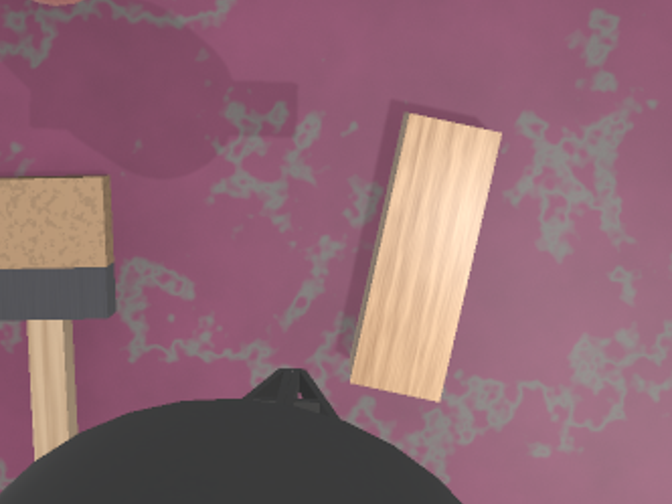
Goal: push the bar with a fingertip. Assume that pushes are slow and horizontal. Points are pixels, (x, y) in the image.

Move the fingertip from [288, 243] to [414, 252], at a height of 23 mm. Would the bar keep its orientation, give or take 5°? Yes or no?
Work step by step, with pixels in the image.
In the image, it goes mostly right.
The center of mass is at [421, 252].
The push's line passes through the center of mass.
Pushing right, through the center of mass, slides it with almost no turn.
Answer: Yes
